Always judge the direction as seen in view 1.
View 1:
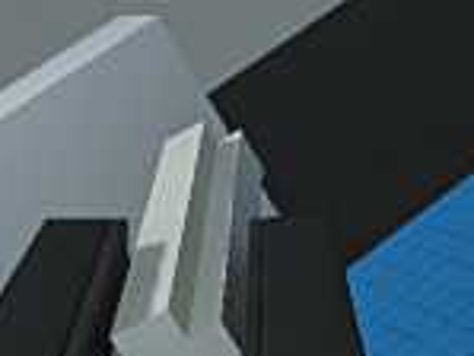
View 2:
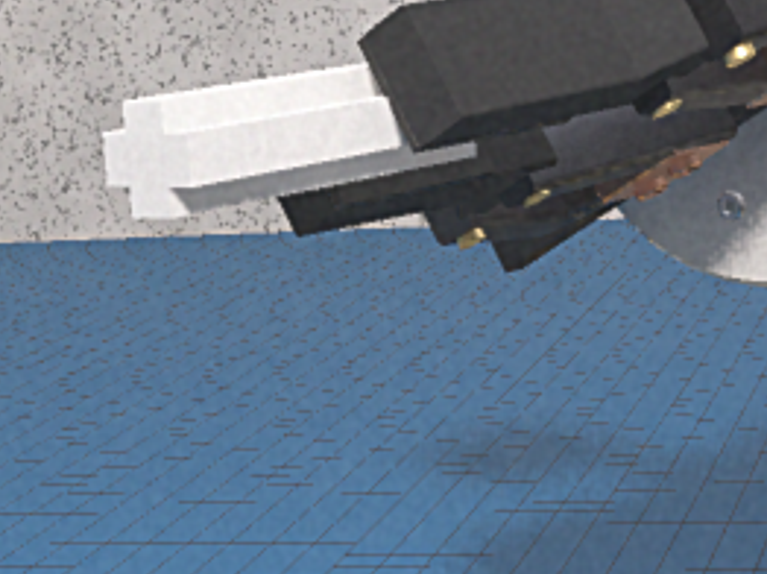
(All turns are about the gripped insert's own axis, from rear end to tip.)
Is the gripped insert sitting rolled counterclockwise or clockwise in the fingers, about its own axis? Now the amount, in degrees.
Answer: counterclockwise, 29.0°

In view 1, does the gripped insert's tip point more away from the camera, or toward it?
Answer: away

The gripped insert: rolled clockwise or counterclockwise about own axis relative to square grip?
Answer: counterclockwise
